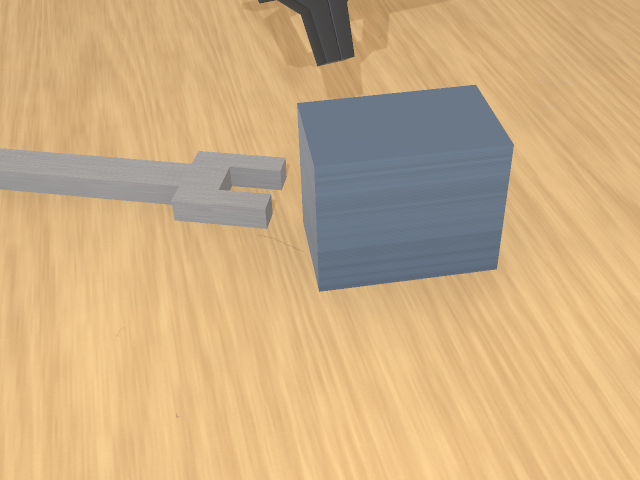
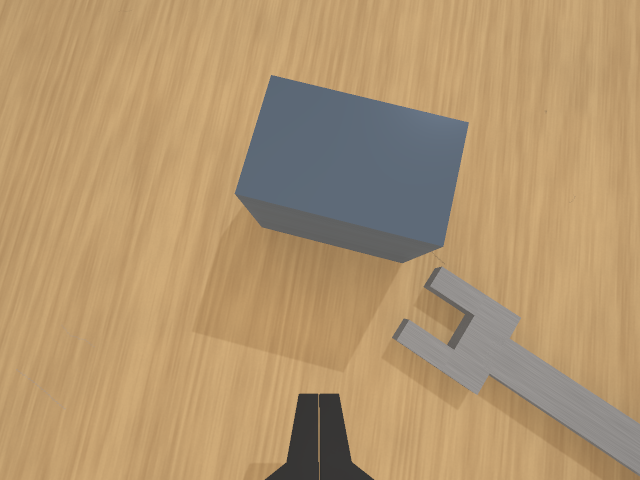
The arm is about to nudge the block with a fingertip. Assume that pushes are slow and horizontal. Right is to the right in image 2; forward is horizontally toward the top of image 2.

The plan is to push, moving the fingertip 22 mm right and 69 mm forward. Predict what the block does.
It slides, and turns counterclockwise by about 25° (seen from above).
